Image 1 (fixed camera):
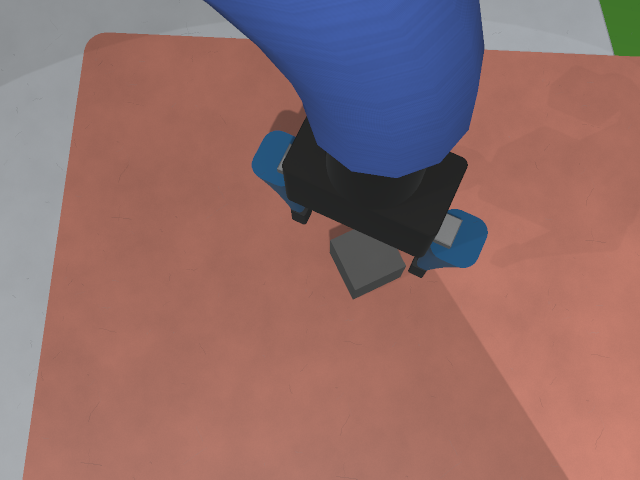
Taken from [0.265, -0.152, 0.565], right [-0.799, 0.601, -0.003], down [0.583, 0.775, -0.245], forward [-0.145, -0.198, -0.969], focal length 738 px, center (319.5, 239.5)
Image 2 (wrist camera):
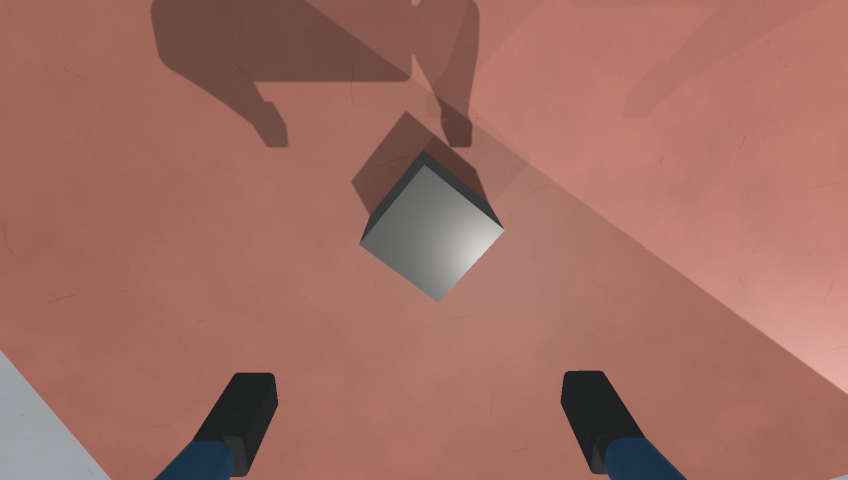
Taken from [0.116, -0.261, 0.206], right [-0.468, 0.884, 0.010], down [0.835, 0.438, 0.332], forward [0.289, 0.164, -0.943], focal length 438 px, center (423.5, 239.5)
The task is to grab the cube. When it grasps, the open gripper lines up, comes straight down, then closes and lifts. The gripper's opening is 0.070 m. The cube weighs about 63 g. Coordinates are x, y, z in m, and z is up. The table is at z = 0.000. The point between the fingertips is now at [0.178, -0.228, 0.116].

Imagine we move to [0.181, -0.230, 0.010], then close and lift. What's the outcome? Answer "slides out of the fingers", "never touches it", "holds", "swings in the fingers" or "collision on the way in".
slides out of the fingers

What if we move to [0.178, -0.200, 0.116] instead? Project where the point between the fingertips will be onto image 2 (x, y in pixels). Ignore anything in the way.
[514, 429]

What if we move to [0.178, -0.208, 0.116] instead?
[490, 418]

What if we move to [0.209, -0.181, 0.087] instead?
[497, 449]

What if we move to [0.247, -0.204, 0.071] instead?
[391, 463]
